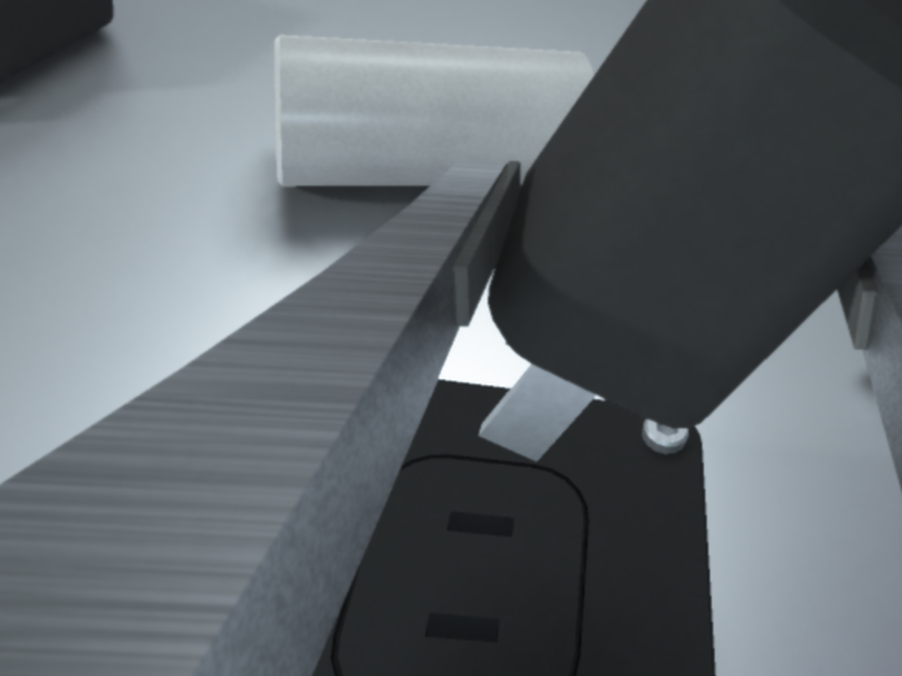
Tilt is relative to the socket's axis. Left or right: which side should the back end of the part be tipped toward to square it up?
Left
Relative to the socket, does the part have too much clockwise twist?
Yes.
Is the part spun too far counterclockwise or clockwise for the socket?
Clockwise
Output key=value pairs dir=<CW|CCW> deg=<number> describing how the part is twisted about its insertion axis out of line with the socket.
dir=CW deg=4
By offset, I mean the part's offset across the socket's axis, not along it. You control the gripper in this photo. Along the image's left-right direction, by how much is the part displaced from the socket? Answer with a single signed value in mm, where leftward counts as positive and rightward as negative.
-2 mm
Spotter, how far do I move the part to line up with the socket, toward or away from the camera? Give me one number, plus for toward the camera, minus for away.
+6 mm
